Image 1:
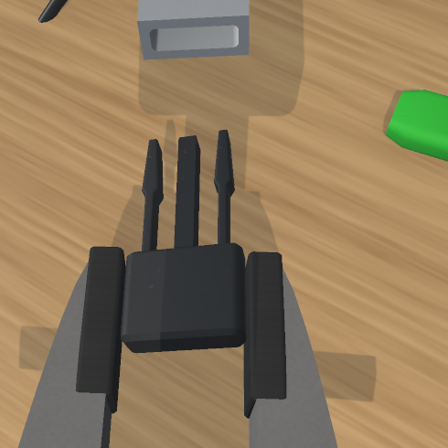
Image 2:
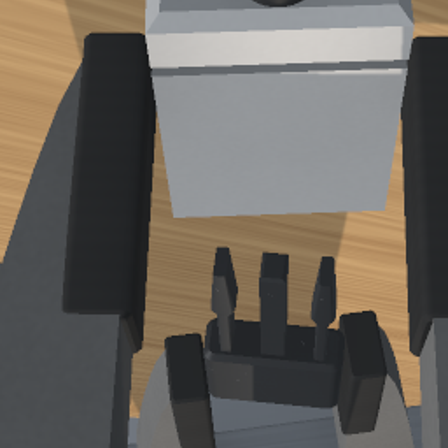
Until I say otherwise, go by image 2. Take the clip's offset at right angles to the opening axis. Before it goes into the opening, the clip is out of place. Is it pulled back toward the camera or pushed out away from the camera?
Pushed out
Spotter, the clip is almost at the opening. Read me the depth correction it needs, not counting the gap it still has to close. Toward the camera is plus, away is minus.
+1.8 mm
